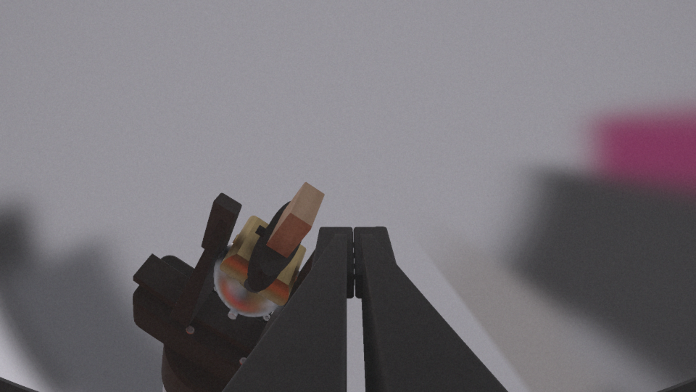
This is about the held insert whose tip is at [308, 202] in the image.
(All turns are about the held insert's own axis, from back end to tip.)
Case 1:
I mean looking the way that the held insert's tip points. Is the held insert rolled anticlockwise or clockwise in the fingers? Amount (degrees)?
Clockwise, 4 degrees
